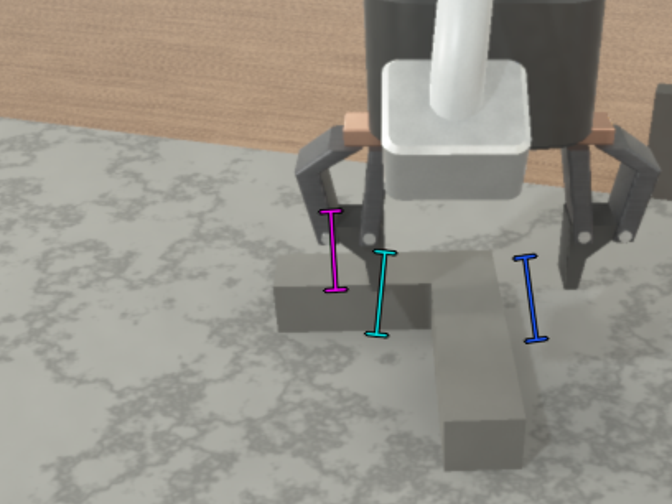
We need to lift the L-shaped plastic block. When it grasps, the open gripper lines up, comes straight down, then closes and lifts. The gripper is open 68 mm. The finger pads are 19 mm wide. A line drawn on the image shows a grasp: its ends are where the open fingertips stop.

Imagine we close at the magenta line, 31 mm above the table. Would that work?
No
